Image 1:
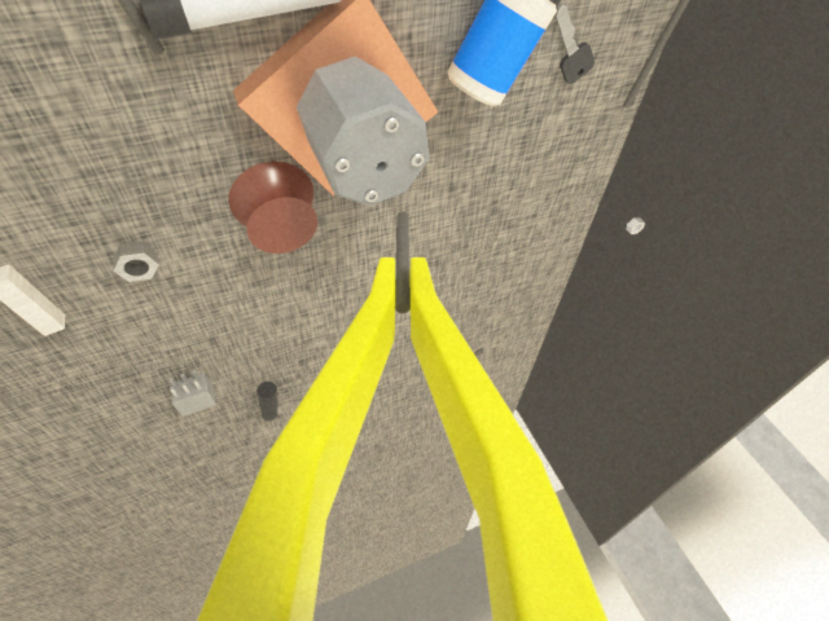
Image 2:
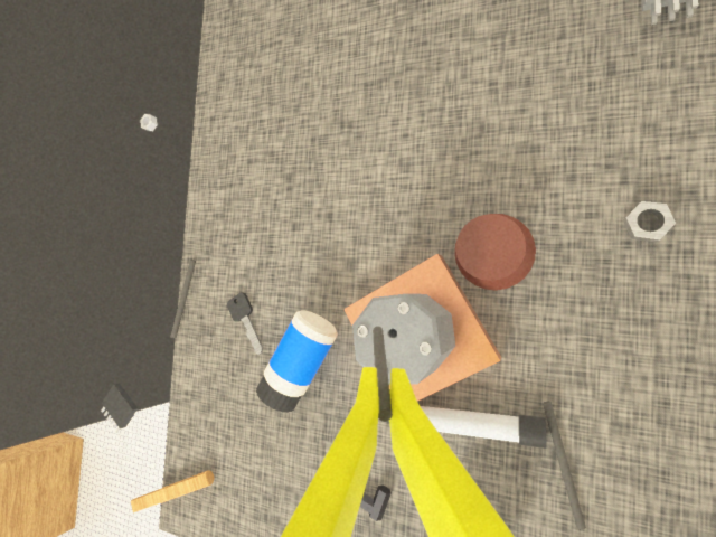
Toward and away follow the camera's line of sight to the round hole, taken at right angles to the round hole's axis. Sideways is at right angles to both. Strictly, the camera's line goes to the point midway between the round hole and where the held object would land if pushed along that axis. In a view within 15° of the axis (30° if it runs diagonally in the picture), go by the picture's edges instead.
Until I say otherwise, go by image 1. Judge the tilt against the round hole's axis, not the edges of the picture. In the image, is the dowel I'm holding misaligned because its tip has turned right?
Yes

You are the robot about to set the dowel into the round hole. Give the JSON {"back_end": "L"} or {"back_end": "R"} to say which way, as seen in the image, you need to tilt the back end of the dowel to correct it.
{"back_end": "R"}

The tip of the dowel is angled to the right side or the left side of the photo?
It is angled to the right side.

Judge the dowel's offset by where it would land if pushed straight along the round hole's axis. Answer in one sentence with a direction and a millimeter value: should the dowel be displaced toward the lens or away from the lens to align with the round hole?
It should be displaced 2.4 mm toward the lens.

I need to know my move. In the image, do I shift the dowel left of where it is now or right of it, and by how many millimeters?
Right of it, 3.5 mm

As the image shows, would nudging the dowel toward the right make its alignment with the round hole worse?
No

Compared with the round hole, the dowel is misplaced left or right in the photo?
Left

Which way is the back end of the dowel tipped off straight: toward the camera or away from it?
The back end is tipped toward the camera.
